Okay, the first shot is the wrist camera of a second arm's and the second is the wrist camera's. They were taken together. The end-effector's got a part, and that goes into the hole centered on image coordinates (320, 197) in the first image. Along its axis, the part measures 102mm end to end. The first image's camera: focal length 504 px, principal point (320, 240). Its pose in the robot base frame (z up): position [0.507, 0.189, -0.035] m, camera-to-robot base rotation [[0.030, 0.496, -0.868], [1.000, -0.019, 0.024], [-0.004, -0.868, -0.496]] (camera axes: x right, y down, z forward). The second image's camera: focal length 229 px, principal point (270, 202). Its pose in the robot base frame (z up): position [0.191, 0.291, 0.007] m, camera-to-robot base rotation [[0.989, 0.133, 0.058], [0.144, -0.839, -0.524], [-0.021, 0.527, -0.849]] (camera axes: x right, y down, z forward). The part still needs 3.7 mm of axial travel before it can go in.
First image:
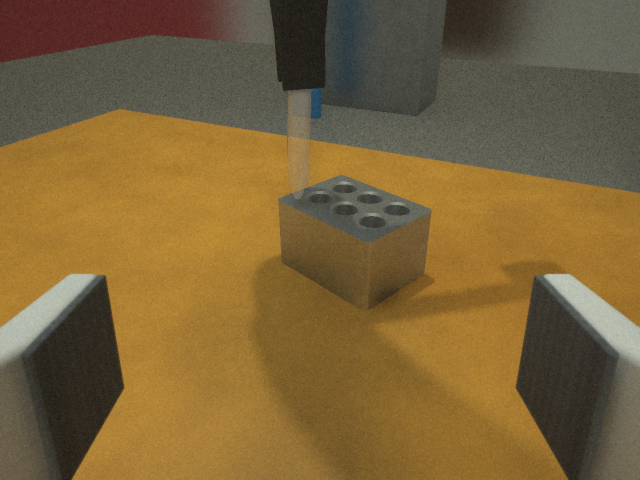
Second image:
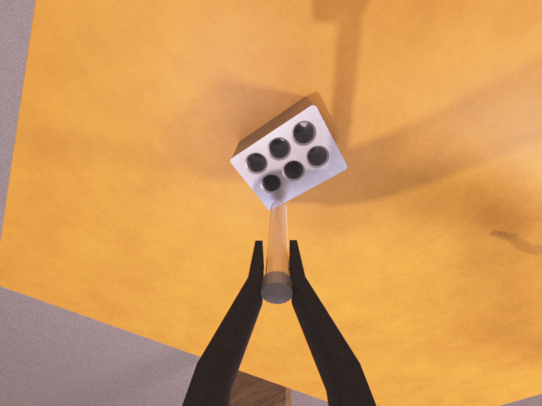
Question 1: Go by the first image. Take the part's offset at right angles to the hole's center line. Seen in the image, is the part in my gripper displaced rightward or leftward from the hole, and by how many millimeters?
Leftward, 14.6 mm
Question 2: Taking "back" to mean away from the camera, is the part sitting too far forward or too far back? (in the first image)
too far forward
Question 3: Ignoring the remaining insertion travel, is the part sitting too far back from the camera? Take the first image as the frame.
No.
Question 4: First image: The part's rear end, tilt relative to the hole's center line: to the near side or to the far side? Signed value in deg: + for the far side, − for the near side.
1.4
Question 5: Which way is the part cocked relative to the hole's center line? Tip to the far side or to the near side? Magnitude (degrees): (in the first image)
near side, 1.4°
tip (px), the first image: (297, 198)
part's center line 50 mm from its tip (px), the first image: (298, 121)
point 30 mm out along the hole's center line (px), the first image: (319, 154)
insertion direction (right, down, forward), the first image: [0.00, 0.87, 0.50]
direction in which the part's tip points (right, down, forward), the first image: [-0.03, 0.88, 0.47]
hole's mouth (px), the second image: (271, 184)
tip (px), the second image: (278, 201)
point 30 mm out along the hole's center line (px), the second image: (270, 201)
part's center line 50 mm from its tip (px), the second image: (278, 234)
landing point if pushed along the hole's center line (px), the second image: (278, 199)
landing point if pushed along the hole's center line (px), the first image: (298, 203)
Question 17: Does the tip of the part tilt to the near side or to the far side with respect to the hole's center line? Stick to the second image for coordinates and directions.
far side
